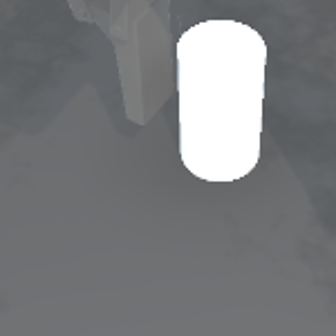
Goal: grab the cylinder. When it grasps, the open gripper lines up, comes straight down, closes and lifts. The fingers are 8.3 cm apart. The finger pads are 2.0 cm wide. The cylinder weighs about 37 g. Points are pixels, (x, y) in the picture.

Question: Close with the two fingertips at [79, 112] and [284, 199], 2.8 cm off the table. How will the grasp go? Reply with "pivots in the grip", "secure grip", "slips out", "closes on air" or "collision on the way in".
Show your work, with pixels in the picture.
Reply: Way in: clear.
Between the pads: nothing. They close 0.4 cm to the side of it.
Answer: closes on air
